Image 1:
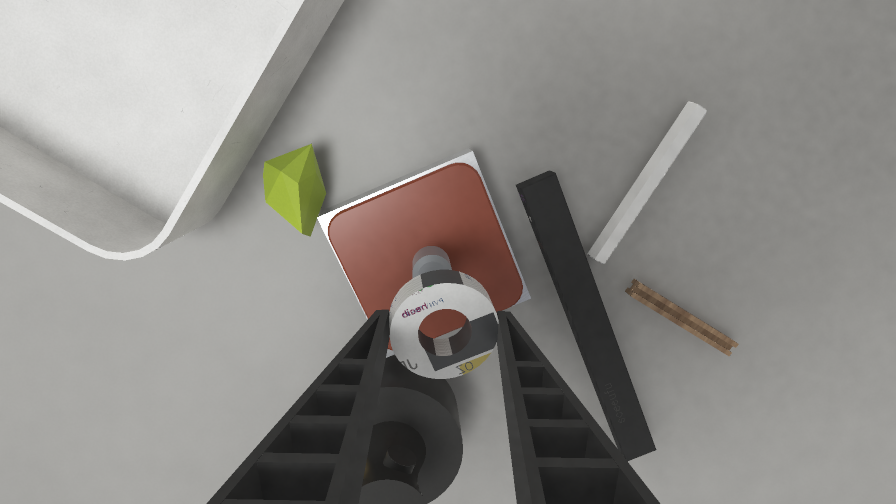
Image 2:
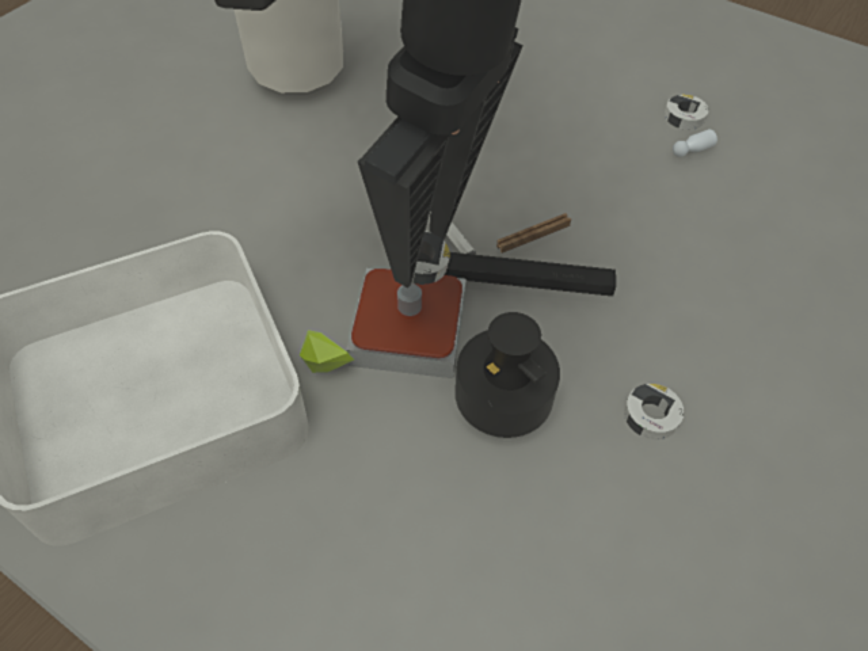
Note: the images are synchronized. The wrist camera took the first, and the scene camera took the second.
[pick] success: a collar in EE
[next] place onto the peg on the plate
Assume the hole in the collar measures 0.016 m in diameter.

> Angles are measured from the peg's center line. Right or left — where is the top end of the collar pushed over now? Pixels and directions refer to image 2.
It is pushed over to the right.

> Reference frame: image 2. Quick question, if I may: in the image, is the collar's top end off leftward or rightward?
It is off 8.3° rightward.

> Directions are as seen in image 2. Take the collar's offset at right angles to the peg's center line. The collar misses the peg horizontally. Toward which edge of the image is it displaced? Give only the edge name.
right

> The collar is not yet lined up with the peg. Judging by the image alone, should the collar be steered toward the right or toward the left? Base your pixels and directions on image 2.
Toward the left

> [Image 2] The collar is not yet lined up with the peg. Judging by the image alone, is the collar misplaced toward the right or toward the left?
Toward the right

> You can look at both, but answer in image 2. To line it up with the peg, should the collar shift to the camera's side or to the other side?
the other side
